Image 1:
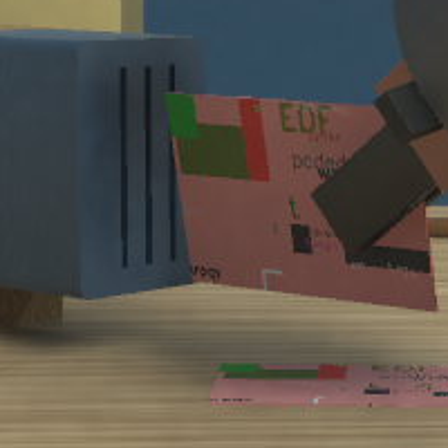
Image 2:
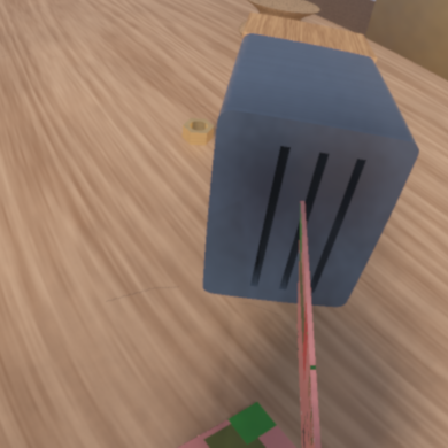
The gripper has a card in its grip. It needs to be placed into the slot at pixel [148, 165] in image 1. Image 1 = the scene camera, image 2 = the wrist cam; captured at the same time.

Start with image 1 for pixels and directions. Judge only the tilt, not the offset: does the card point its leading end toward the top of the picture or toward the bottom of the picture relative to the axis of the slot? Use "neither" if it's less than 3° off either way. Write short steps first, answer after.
Leading end at [179, 188]
50 mm back along its center line: [318, 201]
If it were straight, that would be at [317, 202]
The difference has a component of 1.2 px toward the top of the picture
At about 3.78 px/mm, that's 1.2 / 3.78 = 0.3 mm
Its back end leans asin(0.3 / 50) = 0° that way
So: neither
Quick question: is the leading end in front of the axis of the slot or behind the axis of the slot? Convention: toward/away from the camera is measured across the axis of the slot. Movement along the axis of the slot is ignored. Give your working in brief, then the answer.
Image 1: leading end at [179, 188], slot at [148, 165]
Image 2: leading end at [300, 275], slot at [300, 232]
Let g be the gap along the axis, d the offset away from image 1's camera, and s the offset downward in image 1
s ≈ 5.2 mm
In image 1 it looks 9.1 mm out along the axis: 0.72 g + 0.69 d = 9.1
In image 2 it looks -0.5 mm across the axis (right is positive): 0.93 d - 0.38 s = -0.5
Solving: g = 11.1 mm, d = 1.6 mm
So: Behind
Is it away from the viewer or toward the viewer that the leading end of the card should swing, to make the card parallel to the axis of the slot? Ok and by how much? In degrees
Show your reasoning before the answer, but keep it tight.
If it were straight, the card would be seen about 47° from end-on
It's seen about 47° from end-on
Its back end leans 47 - 47 = 0°
So: 0°
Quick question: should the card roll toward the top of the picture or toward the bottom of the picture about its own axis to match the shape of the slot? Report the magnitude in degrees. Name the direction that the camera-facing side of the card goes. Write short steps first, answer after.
Across its leading end, its midline runs from [166, 97] to [192, 276]
Matched to the slot, that would run from [178, 95] to [180, 279]
So it's rolled about 11° toward the bottom of the picture
So: Up, 11°
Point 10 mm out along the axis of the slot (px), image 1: [174, 168]
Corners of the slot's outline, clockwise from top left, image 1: [144, 65], [150, 65], [152, 264], [146, 265]
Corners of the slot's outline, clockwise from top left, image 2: [319, 152], [329, 153], [286, 290], [278, 289]
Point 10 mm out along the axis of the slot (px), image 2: [301, 259]
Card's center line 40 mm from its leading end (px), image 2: [306, 414]
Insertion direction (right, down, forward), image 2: [-0.03, -0.60, 0.80]
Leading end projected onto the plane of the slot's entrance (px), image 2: [299, 245]
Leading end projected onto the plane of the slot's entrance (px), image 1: [150, 185]
